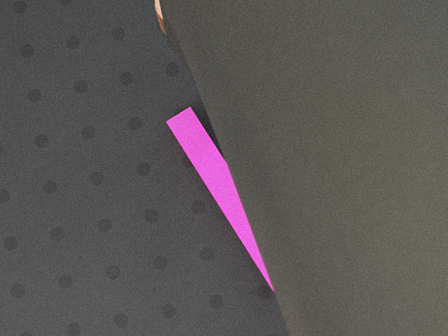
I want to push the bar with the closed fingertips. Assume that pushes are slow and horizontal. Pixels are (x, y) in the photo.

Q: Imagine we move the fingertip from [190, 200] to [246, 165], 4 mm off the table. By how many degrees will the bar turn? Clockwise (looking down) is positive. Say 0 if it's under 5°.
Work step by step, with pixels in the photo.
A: In the photo, it goes mostly right.
The center of mass is at [234, 203].
The push's line passes above the center of mass.
Pushing right, above the center of mass, turns it clockwise.
Answer: 28
